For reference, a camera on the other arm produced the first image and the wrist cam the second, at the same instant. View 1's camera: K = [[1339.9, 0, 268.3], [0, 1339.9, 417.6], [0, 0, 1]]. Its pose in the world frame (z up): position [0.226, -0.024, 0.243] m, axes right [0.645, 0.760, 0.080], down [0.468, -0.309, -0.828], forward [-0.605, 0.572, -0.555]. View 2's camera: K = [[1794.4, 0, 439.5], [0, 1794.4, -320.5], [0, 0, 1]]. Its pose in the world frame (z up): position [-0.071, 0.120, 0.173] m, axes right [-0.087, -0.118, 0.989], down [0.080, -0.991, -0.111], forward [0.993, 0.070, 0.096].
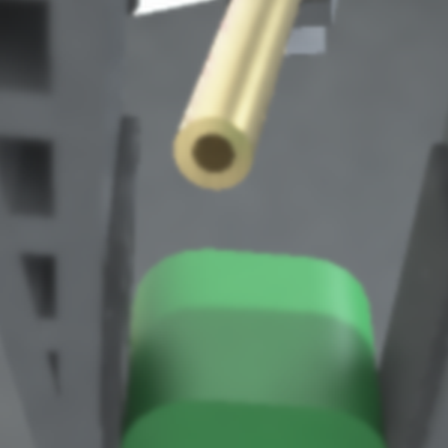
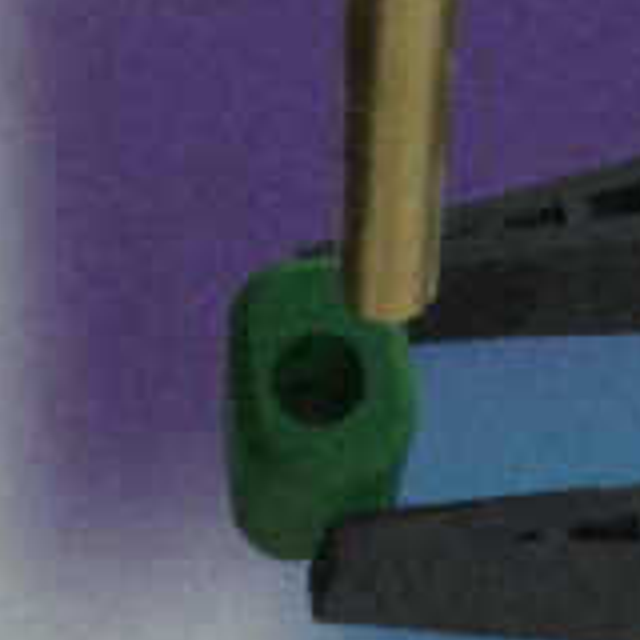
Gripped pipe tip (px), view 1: (213, 153)
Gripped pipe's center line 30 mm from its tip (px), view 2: (398, 75)
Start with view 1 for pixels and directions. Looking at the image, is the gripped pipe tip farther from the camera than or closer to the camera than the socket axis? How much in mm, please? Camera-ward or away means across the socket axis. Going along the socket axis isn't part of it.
Closer, 4.8 mm
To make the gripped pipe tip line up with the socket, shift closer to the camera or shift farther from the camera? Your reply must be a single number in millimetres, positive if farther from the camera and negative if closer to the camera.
4.8
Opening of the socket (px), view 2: (318, 378)
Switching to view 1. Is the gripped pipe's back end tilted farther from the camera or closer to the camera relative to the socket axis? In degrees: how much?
Farther, 3°
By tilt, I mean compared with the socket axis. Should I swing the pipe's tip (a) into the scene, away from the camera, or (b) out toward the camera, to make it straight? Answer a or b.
a
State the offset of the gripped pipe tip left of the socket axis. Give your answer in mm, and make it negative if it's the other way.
2.0
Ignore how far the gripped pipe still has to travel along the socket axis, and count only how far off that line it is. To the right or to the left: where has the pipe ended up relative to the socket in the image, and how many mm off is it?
To the left, 2.0 mm
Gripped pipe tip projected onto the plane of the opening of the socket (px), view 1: (210, 285)
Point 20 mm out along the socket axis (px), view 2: (331, 297)
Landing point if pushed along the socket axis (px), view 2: (364, 394)
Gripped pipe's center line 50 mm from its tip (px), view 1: (265, 4)
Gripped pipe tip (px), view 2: (387, 277)
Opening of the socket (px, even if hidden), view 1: (228, 322)
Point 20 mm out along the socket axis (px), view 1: (228, 222)
